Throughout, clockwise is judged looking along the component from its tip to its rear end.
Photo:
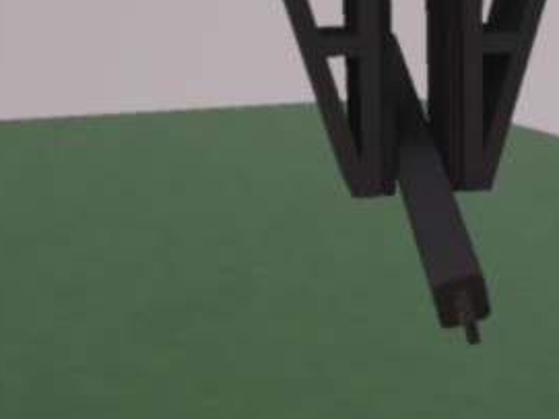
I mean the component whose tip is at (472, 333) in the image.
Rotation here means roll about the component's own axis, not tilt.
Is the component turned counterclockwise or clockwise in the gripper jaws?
Counterclockwise
